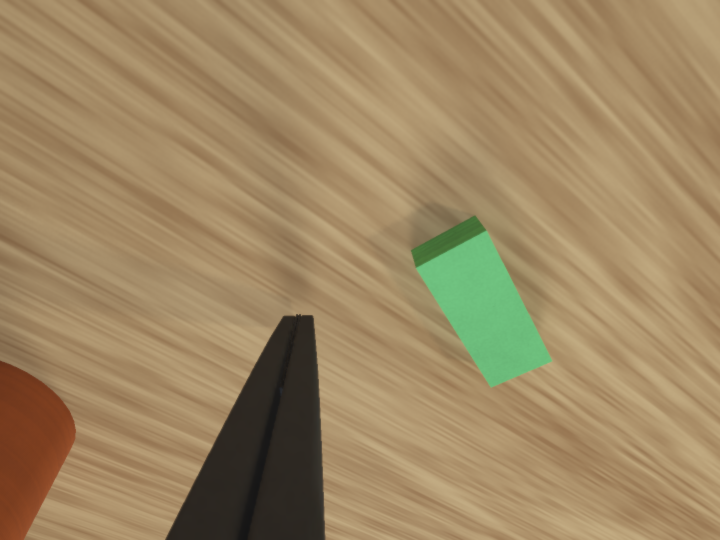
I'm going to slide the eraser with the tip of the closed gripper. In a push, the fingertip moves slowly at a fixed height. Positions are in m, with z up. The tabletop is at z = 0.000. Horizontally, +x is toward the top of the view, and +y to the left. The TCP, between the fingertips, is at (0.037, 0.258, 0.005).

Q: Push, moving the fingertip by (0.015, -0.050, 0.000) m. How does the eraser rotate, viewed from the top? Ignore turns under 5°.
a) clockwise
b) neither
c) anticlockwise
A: a

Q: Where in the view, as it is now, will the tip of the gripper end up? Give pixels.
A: (472, 283)

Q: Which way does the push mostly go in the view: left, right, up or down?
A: right

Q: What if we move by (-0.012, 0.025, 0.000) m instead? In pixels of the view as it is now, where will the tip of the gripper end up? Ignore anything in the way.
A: (222, 358)
